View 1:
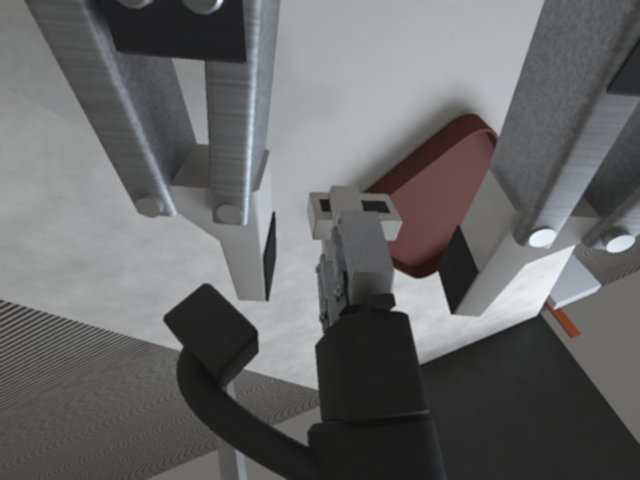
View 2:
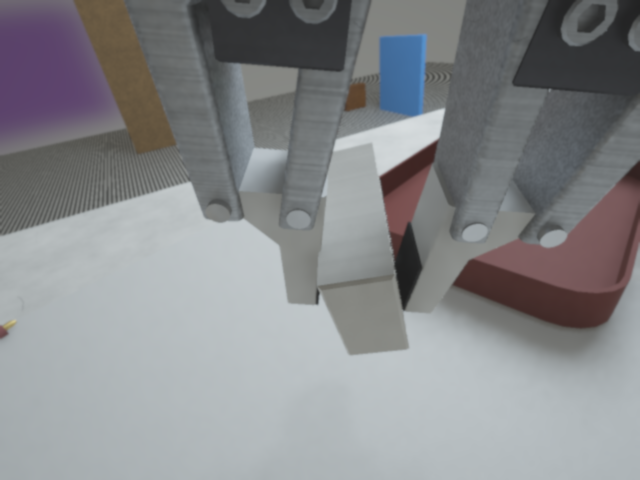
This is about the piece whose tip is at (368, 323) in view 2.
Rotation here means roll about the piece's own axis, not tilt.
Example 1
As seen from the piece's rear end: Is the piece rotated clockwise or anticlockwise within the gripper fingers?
clockwise
